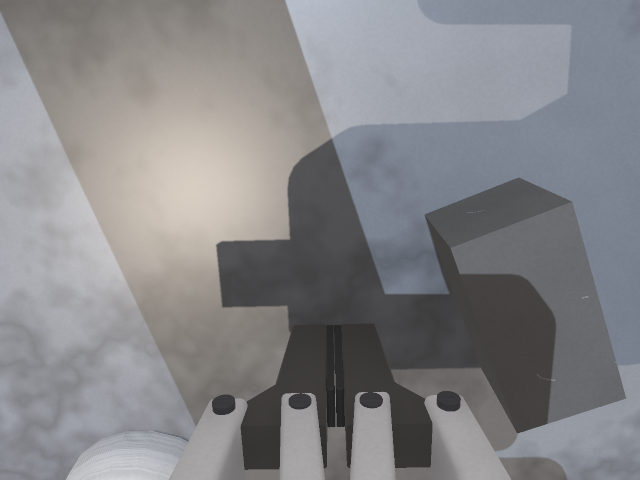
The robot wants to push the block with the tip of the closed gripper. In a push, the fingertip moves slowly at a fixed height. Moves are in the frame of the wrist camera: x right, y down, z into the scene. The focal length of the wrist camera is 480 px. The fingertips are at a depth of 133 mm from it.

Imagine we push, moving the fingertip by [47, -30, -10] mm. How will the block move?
It slides, and turns clockwise by about 55° (seen from above).

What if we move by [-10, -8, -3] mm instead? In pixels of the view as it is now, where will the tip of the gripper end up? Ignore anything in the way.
[298, 313]

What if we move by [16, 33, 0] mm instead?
[390, 459]

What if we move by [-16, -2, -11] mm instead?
[273, 342]
